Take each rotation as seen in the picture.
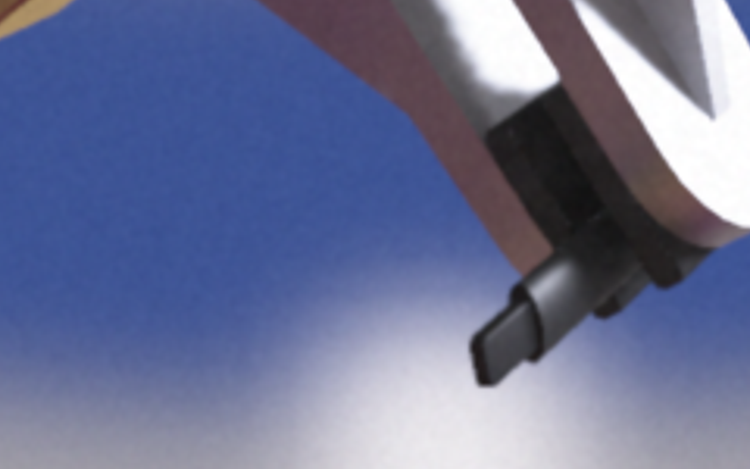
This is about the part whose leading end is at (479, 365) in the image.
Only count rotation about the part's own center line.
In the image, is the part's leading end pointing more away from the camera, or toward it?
Toward
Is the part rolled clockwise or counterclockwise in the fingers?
Clockwise
